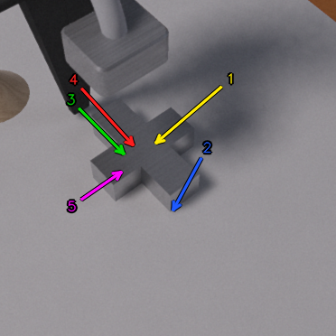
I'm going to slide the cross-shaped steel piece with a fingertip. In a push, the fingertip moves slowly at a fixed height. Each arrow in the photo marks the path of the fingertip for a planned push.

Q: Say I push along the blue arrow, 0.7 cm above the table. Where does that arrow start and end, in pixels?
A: From (201, 158) to (173, 209)

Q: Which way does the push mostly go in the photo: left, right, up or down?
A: down

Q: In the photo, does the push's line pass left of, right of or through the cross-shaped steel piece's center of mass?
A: Right of it

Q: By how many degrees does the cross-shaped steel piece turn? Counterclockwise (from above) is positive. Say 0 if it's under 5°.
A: -32
